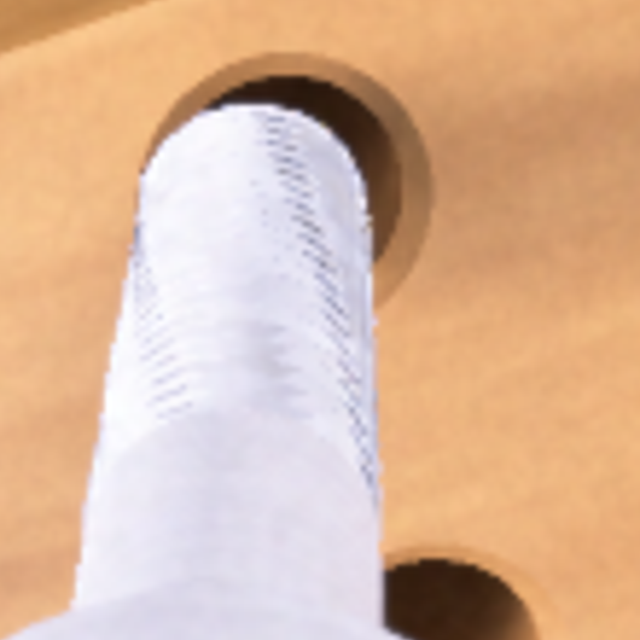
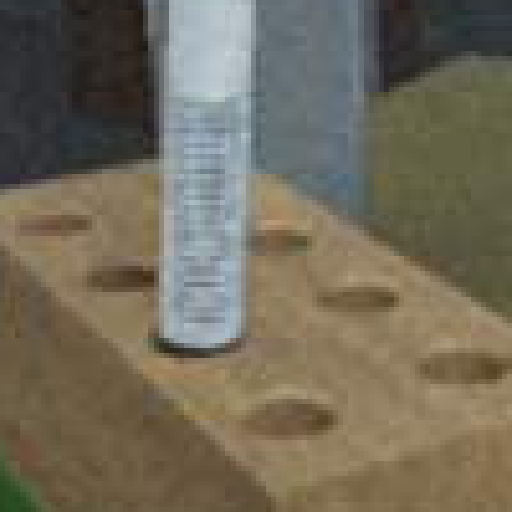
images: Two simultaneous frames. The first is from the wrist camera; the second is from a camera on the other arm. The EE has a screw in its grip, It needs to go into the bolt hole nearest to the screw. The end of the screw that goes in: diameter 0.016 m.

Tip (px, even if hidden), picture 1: [253, 212]
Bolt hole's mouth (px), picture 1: [284, 201]
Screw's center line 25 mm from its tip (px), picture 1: [243, 354]
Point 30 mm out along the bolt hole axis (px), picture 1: [299, 333]
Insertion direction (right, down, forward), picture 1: [0.06, -0.46, 0.89]
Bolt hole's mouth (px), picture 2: [197, 336]
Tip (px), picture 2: [199, 330]
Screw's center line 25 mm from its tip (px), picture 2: [203, 213]
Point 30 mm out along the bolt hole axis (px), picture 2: [189, 194]
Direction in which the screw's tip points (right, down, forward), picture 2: [-0.05, 0.93, 0.36]
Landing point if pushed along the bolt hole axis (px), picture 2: [200, 340]
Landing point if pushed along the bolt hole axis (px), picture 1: [252, 204]
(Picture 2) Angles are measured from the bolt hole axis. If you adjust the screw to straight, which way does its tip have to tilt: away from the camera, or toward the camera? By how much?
Toward the camera, 2 degrees
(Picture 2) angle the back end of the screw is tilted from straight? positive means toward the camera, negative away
+2°
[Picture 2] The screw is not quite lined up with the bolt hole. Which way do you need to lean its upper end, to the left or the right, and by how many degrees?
To the left, 5°
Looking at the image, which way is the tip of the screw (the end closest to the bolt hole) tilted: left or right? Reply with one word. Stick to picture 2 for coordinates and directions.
left
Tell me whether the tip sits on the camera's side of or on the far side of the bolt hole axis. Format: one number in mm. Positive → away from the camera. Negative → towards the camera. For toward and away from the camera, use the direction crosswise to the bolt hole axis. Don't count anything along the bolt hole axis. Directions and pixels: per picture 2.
-2.2
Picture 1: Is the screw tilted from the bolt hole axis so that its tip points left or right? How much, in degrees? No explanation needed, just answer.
Right, 2°
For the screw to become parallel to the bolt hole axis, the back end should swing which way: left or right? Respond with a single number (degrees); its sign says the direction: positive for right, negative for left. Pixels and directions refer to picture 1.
2
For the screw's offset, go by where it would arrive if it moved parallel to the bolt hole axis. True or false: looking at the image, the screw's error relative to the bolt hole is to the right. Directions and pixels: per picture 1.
False
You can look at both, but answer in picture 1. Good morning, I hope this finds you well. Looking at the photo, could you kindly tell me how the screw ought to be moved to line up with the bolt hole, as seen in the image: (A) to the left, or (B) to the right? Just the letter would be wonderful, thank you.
B
